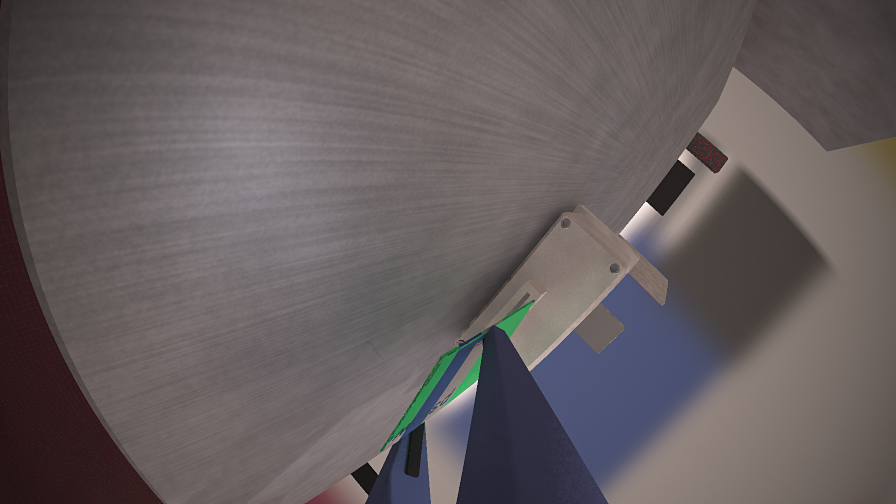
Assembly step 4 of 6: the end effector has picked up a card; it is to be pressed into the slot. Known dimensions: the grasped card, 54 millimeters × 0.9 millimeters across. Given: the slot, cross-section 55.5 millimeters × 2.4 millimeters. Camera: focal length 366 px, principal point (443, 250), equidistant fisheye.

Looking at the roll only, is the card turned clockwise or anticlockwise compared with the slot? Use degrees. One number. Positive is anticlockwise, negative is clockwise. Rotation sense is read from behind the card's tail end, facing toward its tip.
9
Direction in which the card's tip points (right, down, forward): [0.53, -0.07, 0.85]
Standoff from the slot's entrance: 8.9 mm
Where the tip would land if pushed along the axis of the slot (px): (513, 335)
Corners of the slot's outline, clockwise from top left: (527, 291), (530, 295), (469, 359), (467, 356)
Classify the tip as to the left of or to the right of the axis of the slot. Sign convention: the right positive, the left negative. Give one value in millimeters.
9.8
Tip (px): (507, 340)
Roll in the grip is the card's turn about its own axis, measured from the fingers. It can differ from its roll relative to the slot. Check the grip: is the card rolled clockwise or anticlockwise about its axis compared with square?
Anticlockwise
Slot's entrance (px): (497, 328)
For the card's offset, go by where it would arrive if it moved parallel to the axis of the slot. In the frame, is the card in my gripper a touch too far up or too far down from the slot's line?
down
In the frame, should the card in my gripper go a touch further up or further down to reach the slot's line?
up
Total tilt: 0°
